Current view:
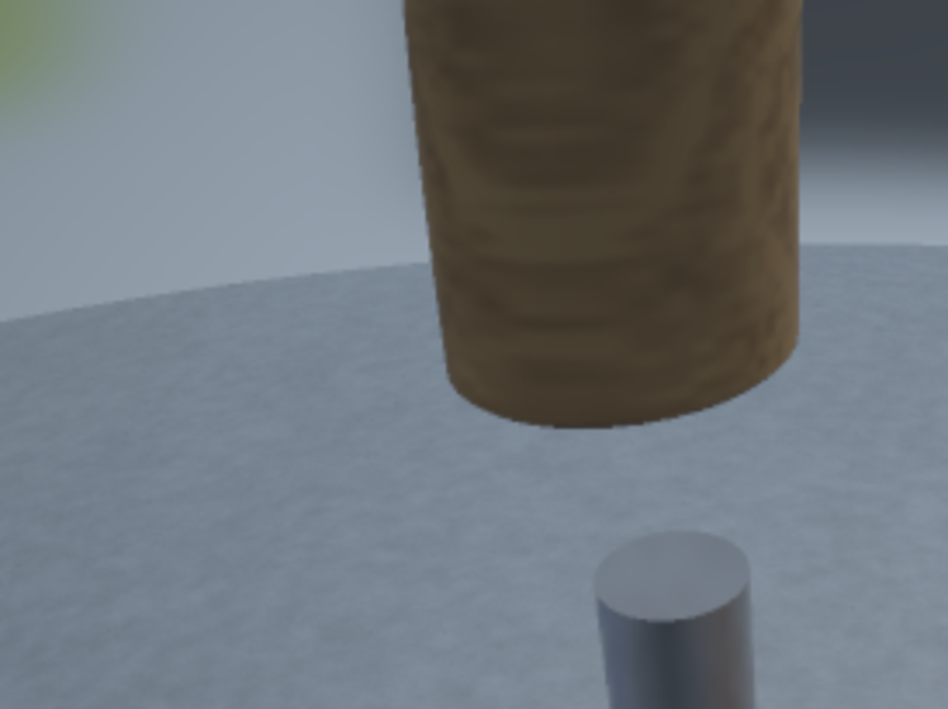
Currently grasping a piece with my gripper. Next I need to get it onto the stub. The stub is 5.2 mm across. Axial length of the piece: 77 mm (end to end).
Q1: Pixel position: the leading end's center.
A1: [622, 350]
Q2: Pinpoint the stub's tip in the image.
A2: [671, 573]
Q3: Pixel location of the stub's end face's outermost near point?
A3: [676, 619]
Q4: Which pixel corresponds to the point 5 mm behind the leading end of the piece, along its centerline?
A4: [611, 192]
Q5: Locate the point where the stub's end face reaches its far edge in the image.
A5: [667, 531]
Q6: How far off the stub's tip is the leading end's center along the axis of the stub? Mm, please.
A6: 8.7 mm
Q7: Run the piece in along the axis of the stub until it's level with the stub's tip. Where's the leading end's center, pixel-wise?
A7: [642, 590]
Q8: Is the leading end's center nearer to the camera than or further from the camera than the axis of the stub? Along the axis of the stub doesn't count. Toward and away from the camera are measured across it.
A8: nearer
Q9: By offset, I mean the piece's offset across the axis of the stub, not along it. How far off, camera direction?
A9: 0.8 mm too close to the camera.
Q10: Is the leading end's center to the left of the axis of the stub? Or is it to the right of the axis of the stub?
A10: left
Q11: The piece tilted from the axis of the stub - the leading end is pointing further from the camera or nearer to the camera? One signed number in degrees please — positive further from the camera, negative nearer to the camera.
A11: -1.2
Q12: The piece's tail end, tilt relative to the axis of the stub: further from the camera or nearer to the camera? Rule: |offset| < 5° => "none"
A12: none
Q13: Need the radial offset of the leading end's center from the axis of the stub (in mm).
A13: 1.3 mm
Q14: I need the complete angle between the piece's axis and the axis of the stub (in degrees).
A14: 1.2°
